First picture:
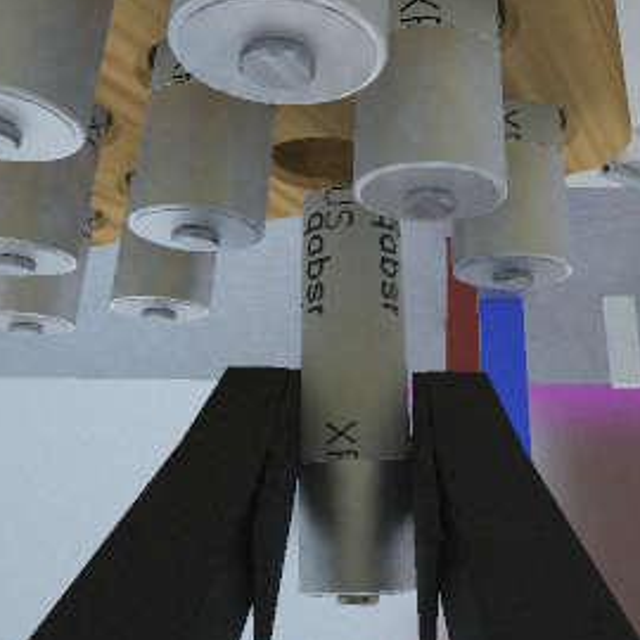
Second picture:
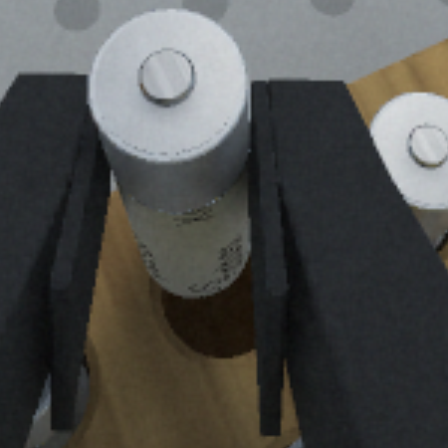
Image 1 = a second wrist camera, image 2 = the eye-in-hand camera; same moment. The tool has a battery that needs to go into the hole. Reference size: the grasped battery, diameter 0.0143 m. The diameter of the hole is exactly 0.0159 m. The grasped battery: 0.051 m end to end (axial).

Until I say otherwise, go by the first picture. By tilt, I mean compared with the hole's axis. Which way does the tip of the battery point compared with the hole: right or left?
Left

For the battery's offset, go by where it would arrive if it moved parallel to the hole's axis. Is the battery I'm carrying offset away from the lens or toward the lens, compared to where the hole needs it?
It's offset away from the lens.

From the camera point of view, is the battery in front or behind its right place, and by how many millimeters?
Behind, 4.6 mm

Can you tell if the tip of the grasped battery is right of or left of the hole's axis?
Right
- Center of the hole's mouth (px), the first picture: (325, 166)
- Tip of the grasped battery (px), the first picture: (351, 201)
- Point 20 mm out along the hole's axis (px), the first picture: (318, 304)
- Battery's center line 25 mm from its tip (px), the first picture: (354, 376)
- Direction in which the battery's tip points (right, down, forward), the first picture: [-0.03, -0.90, 0.44]
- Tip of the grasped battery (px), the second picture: (195, 236)
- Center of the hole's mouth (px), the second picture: (222, 285)
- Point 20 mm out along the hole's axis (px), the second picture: (227, 243)
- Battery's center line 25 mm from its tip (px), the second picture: (184, 172)
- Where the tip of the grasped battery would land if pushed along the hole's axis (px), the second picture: (195, 244)
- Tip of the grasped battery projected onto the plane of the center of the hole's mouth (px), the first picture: (351, 180)

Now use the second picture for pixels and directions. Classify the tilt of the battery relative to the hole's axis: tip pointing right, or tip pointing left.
Right

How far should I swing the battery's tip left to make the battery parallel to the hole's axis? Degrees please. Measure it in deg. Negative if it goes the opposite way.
3
